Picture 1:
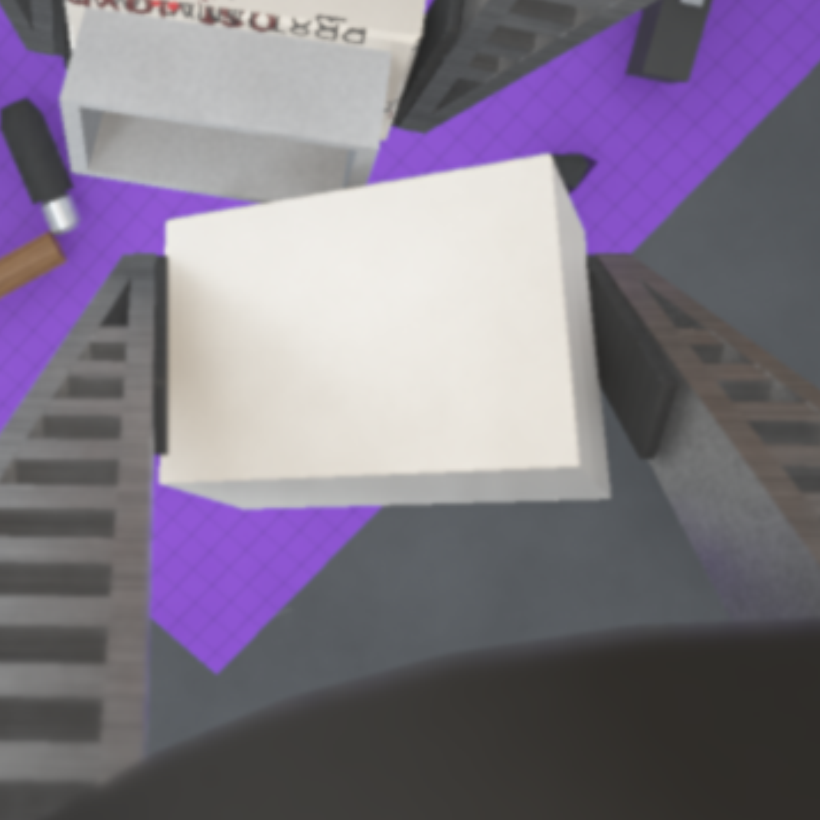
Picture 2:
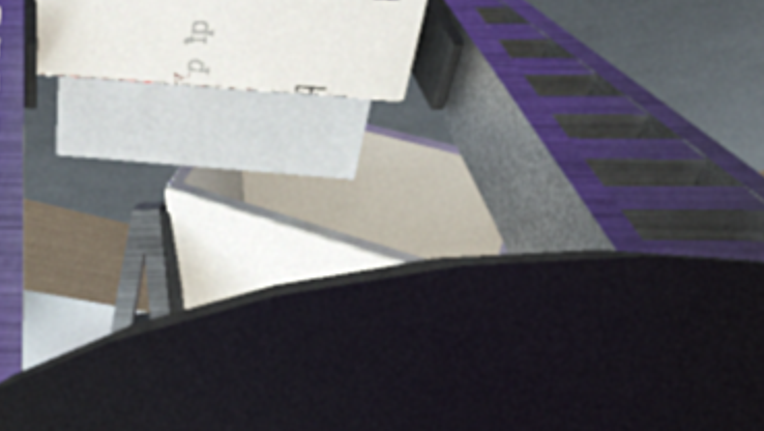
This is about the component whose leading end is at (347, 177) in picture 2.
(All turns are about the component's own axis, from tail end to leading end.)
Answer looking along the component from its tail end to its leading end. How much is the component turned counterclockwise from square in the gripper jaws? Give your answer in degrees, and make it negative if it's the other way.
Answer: 27
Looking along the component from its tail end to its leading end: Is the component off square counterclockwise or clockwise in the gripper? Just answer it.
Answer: counterclockwise
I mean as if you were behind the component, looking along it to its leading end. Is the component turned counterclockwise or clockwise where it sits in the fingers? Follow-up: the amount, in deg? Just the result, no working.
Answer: counterclockwise, 27 deg
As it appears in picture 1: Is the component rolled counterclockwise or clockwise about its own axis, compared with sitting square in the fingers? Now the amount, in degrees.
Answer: counterclockwise, 27 deg
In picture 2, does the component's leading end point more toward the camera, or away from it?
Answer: toward
